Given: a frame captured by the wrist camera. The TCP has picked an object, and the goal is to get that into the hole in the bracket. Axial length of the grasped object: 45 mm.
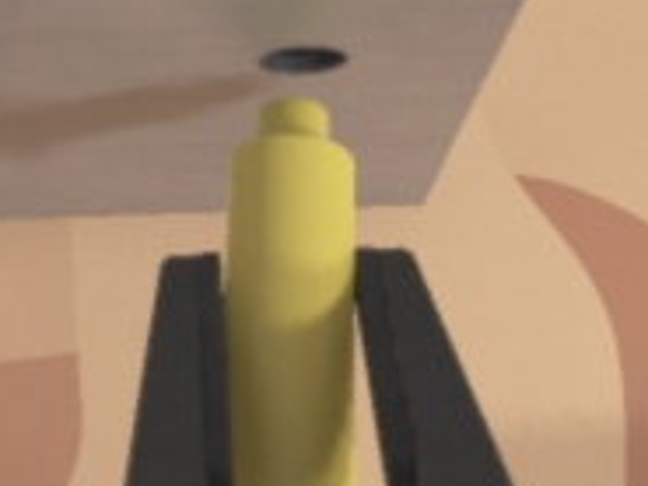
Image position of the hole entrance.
[302, 61]
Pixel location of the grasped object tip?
[291, 113]
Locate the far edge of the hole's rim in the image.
[303, 73]
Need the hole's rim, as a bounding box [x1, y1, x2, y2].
[261, 48, 344, 73]
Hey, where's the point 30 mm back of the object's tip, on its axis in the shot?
[288, 397]
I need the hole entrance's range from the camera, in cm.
18.8 cm
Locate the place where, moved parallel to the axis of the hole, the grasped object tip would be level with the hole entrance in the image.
[289, 74]
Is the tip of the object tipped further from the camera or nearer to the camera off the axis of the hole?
further
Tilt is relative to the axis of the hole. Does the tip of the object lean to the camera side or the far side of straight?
It leans to the far side, by 11°.
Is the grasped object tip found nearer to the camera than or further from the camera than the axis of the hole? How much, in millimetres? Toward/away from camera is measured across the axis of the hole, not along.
further, 4.6 mm
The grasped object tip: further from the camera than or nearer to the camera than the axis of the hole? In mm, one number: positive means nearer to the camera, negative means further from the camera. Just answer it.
-4.6
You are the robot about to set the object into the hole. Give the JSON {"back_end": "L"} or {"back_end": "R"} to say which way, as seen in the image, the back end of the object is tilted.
{"back_end": "L"}
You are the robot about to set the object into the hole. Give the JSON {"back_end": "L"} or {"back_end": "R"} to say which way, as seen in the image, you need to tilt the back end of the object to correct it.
{"back_end": "R"}
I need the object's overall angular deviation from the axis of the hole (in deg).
12 degrees
